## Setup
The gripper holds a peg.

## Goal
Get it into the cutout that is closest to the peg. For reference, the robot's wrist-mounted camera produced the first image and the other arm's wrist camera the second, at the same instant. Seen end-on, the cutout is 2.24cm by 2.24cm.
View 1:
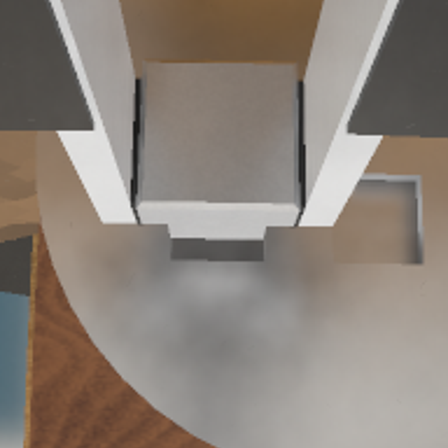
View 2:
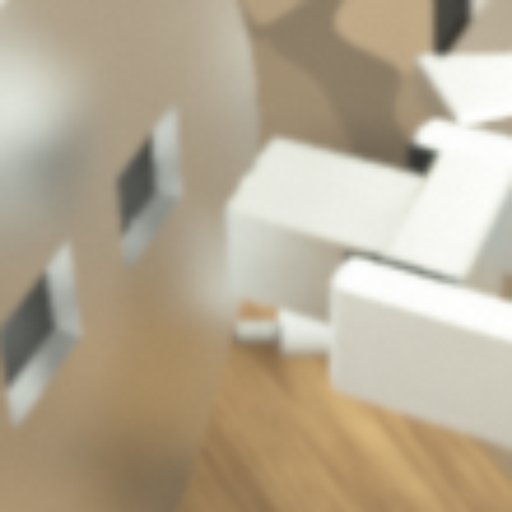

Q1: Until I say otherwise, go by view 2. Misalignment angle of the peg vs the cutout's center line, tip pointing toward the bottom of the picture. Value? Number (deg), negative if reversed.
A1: 0
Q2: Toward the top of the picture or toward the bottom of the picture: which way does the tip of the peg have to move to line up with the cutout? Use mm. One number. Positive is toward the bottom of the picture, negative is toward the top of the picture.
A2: 0
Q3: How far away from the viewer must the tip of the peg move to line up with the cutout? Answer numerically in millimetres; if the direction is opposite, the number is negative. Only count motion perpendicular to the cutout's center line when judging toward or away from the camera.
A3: 0
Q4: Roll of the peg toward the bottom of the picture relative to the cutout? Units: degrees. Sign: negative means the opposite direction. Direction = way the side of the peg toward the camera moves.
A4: 0
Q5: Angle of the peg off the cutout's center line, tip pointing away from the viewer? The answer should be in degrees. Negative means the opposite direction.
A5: 0
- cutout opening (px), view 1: [218, 215]
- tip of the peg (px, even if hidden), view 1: [217, 194]
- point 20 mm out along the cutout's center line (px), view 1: [219, 193]
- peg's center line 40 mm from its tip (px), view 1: [219, 133]
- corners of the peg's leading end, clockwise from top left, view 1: [175, 153], [260, 154], [260, 237], [173, 236]
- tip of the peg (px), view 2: [250, 215]
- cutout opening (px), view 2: [150, 188]
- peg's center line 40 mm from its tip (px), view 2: [474, 280]
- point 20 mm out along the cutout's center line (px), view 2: [253, 218]
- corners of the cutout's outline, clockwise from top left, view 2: [175, 103], [181, 197], [126, 274], [116, 179]
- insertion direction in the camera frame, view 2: [-0.89, -0.24, 0.39]
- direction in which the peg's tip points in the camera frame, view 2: [-0.89, -0.25, 0.39]
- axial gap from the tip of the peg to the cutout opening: 19 mm
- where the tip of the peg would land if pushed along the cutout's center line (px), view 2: [151, 186]
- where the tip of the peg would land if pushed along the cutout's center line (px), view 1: [216, 215]
